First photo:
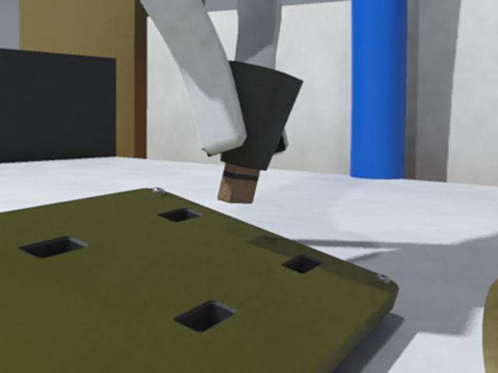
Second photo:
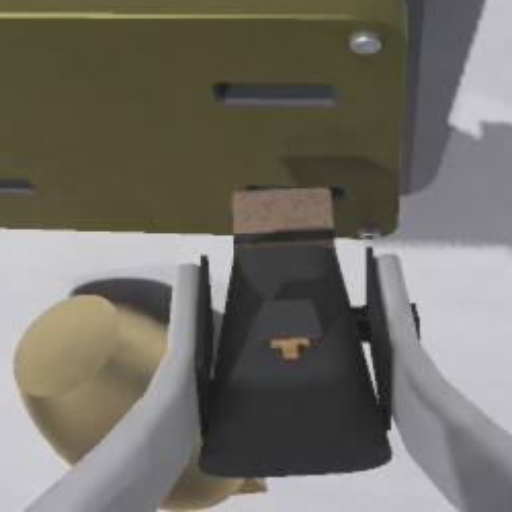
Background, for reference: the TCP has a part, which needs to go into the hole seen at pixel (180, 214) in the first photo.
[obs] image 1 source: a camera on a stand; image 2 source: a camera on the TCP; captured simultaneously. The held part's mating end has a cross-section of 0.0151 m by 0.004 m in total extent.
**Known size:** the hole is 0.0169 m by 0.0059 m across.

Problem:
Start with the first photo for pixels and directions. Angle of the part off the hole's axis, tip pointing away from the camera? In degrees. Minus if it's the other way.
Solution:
-8
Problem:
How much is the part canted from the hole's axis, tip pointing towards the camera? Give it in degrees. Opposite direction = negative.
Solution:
8
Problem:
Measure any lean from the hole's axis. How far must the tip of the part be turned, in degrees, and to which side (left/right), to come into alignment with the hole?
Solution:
2 degrees, left
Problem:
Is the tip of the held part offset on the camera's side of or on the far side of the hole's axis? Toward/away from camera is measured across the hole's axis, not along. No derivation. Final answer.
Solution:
camera's side
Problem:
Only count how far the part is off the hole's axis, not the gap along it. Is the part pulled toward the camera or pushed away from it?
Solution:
pulled
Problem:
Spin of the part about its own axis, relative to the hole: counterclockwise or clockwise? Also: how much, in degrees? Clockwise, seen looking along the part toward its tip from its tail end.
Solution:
4° clockwise
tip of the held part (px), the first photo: (235, 202)
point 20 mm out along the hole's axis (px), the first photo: (197, 151)
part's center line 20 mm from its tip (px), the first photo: (251, 134)
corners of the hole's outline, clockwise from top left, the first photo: (158, 215), (186, 208), (202, 214), (175, 221)
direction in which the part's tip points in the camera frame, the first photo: [-0.23, 0.97, 0.08]
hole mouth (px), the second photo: (275, 94)
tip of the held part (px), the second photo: (281, 194)
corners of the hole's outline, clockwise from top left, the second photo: (215, 84), (331, 85), (333, 103), (220, 102)
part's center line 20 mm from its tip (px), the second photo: (288, 322)
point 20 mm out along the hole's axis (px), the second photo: (266, 225)
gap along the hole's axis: 0.96 cm
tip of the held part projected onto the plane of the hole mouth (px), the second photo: (284, 137)
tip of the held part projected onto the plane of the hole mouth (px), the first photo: (226, 232)
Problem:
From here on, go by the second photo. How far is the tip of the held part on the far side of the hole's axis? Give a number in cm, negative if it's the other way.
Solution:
1.56
